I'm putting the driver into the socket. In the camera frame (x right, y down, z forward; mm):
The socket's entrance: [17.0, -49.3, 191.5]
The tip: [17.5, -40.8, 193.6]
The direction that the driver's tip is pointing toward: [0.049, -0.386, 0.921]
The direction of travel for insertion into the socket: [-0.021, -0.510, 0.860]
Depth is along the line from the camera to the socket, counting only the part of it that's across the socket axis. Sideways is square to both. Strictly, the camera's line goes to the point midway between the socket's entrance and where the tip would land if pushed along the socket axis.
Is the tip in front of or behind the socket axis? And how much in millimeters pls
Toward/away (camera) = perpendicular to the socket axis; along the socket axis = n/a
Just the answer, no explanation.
behind, 8.0 mm
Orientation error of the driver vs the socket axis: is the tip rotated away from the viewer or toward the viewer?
away
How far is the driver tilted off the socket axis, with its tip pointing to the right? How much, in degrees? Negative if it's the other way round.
1
